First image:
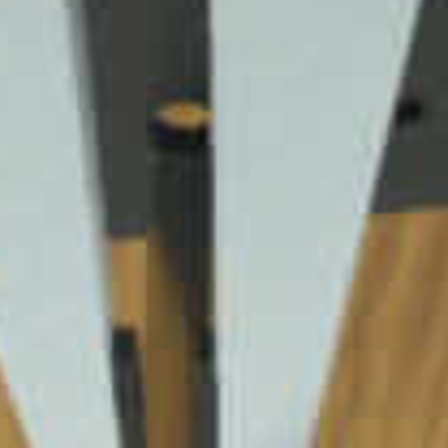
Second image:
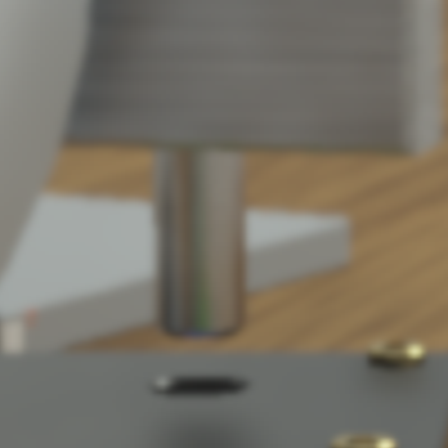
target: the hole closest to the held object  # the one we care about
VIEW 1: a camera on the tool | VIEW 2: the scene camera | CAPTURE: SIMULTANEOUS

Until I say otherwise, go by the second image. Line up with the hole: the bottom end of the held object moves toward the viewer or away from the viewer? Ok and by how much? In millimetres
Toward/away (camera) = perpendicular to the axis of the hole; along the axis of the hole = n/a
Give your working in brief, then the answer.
The second image: leading end at (201, 332), hole at (199, 386)
The first image: leading end at (183, 171), hole at (184, 135)
Let g be the gap along the axis, d the offset away from the second image's camera, and s the offset to the right in the second image
s ≈ 0.2 mm
In the second image it looks 4.2 mm out along the axis: 0.98 g + 0.2 d = 4.2
In the first image it looks 3.5 mm out along the axis: 0.71 g + 0.66 d + 0.23 s = 3.5
Solving: g = 4.1 mm, d = 0.8 mm
Final answer: Toward, 0.8 mm

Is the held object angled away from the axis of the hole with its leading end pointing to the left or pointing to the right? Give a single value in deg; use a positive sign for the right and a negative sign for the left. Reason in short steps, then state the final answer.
Leading end at (201, 332)
10 mm back along its center line: (200, 207)
If it were straight, that would be at (200, 207)
The difference has a component of 0.0 px to the left
At about 12.9 px/mm, that's 0.0 / 12.9 = 0.0 mm
Its back end leans asin(0.0 / 10) = 0° that way
Final answer: 0
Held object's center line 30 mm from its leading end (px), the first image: (177, 405)
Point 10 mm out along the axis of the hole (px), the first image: (182, 209)
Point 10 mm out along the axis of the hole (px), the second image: (198, 261)
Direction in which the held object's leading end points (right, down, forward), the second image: [-0.01, 0.99, 0.13]
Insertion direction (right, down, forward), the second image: [-0.01, 0.99, 0.13]
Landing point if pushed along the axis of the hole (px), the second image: (201, 384)
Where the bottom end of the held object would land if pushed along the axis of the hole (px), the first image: (184, 140)
